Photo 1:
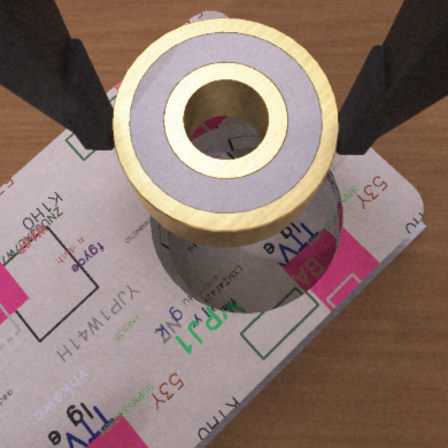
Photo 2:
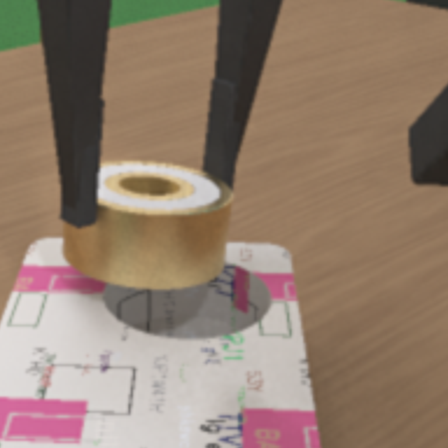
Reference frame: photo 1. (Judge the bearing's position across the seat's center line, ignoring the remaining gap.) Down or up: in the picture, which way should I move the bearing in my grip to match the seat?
down
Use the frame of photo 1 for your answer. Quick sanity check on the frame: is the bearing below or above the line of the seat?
Above
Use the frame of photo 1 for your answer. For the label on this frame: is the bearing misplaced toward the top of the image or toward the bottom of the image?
Top
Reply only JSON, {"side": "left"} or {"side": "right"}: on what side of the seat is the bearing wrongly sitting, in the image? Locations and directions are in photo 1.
{"side": "left"}
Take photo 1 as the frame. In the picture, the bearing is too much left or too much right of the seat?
Too much left
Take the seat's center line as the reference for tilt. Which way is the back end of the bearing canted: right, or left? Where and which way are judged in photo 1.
It's canted right.
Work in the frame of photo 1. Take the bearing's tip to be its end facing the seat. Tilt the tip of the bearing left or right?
Right
